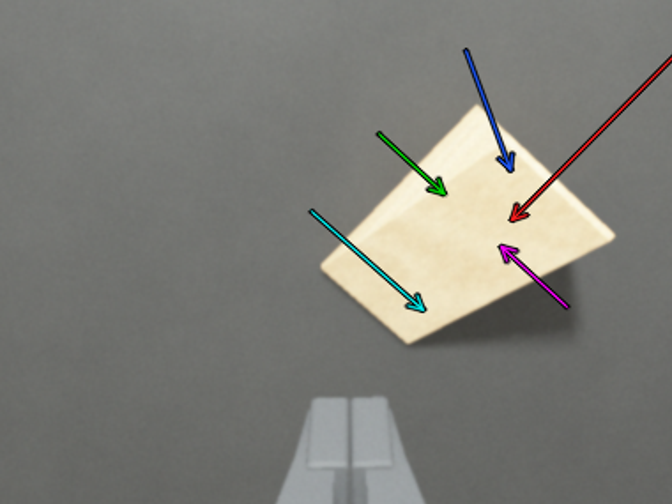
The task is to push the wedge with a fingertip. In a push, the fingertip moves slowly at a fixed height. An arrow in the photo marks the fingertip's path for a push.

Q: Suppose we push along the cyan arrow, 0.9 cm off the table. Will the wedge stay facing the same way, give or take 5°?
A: No.
